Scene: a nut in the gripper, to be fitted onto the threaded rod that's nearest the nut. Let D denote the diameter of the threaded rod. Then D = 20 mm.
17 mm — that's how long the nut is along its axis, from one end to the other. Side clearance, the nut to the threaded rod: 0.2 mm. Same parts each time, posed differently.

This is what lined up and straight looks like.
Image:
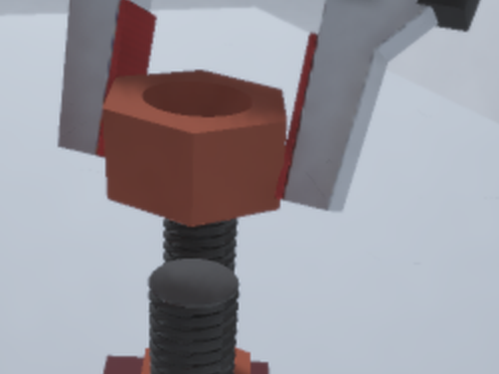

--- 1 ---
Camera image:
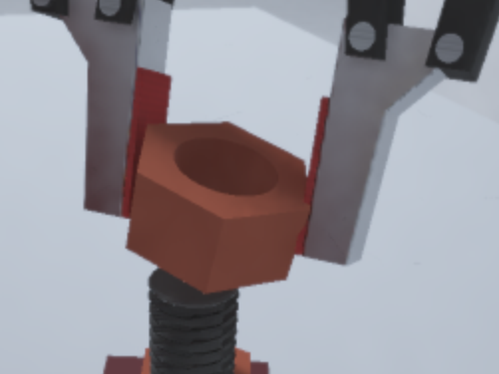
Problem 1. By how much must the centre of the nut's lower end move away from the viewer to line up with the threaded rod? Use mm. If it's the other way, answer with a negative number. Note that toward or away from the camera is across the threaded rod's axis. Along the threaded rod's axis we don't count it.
0.7
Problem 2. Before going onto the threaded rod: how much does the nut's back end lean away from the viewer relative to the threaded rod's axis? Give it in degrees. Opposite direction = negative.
-7
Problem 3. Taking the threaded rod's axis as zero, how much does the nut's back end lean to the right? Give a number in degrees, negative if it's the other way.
9
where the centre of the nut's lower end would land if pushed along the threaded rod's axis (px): [208, 281]

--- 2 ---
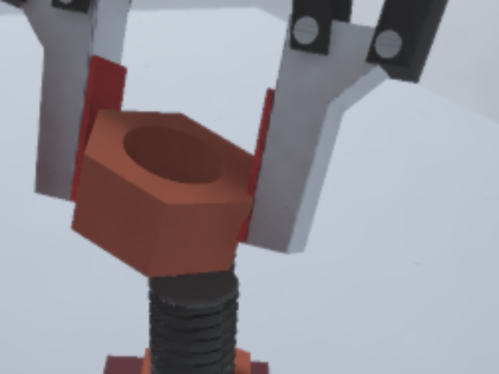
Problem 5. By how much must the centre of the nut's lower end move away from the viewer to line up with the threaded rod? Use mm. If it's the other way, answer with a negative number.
-4.5
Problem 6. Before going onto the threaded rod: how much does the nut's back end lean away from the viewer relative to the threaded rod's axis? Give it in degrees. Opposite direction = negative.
-7
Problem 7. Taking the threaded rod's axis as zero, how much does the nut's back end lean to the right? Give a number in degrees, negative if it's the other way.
13
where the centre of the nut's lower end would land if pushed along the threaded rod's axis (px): [156, 267]

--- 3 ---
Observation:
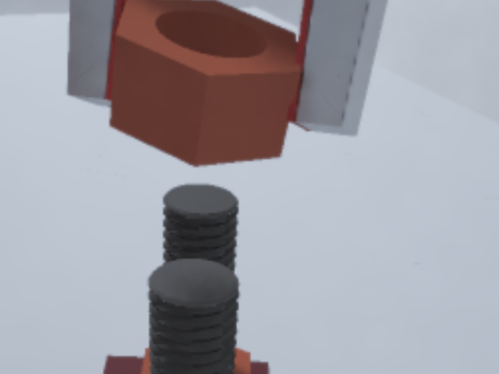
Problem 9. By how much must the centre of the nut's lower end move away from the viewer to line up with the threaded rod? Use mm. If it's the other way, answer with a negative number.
-6.4
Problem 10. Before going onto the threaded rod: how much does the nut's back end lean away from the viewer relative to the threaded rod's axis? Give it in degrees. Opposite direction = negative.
-7
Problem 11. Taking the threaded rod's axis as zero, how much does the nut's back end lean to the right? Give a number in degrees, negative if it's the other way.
7
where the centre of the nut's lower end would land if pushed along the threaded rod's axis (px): [195, 264]
